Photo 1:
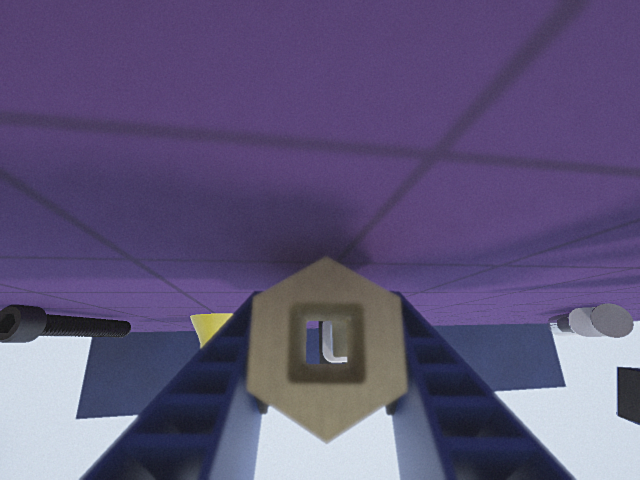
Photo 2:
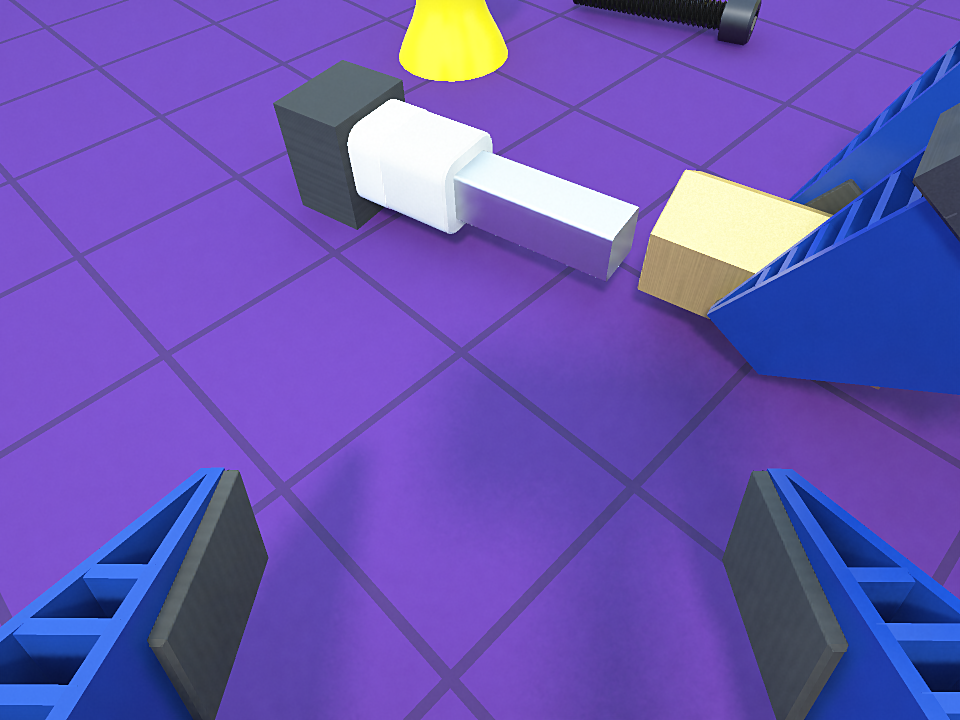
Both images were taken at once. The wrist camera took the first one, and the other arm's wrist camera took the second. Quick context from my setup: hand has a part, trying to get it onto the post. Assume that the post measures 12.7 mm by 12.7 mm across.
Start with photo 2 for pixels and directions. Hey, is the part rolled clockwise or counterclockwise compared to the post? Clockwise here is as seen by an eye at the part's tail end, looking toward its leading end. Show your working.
Across its leading end, its midline runs from [655, 277] to [683, 173]
Matched to the post, that would run from [656, 276] to [682, 174]
So it's rolled about 2° clockwise
Answer: Clockwise
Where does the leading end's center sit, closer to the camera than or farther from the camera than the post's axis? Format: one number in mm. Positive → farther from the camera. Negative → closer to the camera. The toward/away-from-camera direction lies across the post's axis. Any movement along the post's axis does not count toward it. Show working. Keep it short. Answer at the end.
Leading end at [668, 229], post at [622, 244]
Gap along the axis ≈ 6.7 mm
Pushed straight on, it lands at [640, 218]
Its miss has a component of 6.2 px farther from the camera
Scale that way ≈ 1.14 px/mm
Offset = 6.2 / 1.14 = 5.4 mm
Answer: 5.4
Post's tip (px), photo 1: [350, 337]
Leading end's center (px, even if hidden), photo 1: [326, 342]
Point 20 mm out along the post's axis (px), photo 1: [355, 336]
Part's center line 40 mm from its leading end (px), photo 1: [326, 341]
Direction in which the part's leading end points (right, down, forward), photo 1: [0.02, 0.32, 0.95]
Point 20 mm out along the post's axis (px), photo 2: [711, 279]
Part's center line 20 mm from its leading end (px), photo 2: [759, 263]
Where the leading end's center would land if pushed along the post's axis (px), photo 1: [326, 342]
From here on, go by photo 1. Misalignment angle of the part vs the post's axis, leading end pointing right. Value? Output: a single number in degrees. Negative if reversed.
0
